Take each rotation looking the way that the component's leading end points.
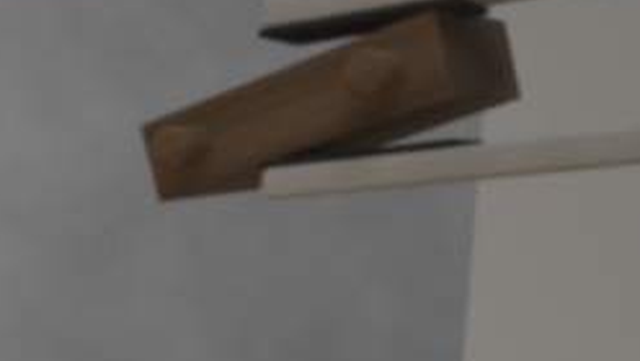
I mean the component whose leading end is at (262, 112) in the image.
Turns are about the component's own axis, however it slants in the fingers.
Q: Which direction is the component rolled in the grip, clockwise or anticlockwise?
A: clockwise
